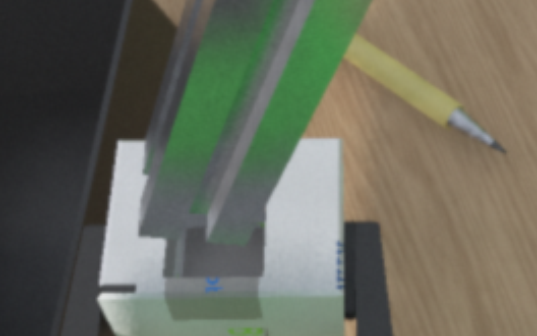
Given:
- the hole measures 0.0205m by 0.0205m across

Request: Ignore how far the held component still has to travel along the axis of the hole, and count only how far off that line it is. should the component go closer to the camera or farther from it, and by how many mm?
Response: farther from the camera, 1.8 mm

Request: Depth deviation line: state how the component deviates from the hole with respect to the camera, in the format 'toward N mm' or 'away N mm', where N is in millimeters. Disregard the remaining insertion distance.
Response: toward 1.8 mm

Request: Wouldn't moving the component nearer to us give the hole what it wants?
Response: No

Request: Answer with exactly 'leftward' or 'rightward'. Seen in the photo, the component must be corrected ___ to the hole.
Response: rightward

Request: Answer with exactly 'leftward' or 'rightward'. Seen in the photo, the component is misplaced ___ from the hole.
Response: leftward

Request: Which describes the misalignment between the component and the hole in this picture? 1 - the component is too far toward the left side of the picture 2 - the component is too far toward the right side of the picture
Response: 1

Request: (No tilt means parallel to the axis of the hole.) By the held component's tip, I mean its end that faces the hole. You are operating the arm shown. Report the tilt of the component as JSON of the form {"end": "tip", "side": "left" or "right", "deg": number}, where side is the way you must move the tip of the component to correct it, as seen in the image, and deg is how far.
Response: {"end": "tip", "side": "right", "deg": 16}

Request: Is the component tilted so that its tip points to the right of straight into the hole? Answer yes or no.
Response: no

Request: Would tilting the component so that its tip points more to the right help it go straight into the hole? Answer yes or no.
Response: yes
